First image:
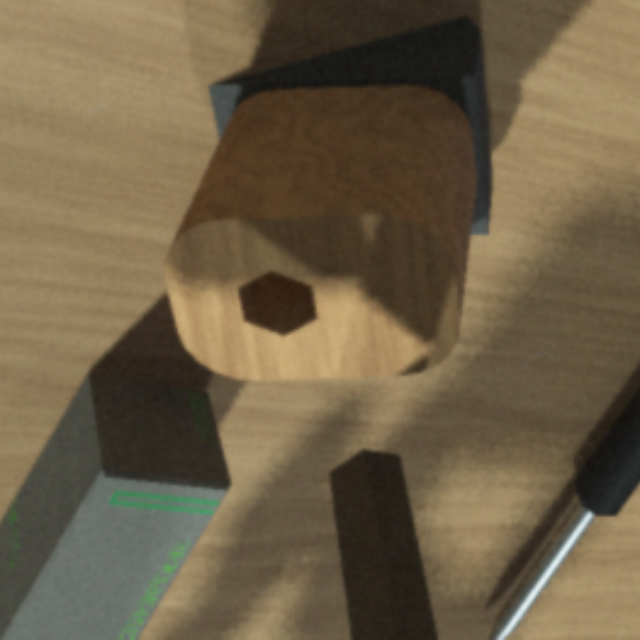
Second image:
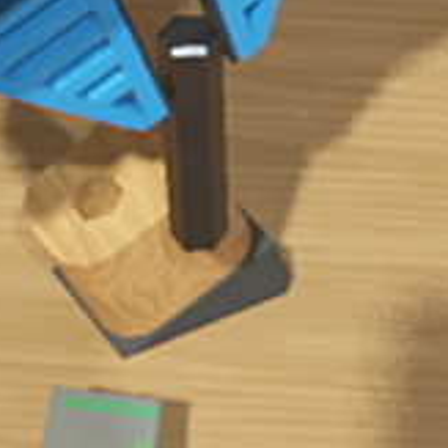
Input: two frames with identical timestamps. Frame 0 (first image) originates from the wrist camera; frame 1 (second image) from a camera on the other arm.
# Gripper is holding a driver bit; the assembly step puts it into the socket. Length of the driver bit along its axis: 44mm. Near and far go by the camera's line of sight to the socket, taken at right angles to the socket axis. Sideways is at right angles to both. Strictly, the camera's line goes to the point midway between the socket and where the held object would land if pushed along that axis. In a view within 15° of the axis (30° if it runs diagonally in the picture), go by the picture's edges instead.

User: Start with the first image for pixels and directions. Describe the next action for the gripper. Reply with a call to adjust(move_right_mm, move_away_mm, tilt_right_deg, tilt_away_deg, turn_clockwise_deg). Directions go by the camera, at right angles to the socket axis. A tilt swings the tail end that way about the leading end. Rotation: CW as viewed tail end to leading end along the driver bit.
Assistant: adjust(-14.8, -19.4, -16, 5, -2)
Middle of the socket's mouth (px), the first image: [277, 303]
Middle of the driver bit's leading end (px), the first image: [365, 474]
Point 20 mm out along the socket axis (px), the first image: [231, 448]
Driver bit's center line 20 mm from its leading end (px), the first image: [392, 628]
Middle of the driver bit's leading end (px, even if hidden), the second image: [199, 234]
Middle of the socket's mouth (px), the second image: [96, 197]
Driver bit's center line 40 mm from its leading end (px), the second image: [189, 54]
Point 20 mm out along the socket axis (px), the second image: [57, 134]
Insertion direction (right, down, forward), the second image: [0.37, 0.53, 0.77]
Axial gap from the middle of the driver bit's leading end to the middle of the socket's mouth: 4.6 mm
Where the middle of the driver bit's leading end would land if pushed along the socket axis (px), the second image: [207, 248]
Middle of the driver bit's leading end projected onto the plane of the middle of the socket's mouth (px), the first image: [371, 442]
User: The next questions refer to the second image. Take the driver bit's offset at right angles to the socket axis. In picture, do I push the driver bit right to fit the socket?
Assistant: No
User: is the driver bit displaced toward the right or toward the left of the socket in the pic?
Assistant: toward the right
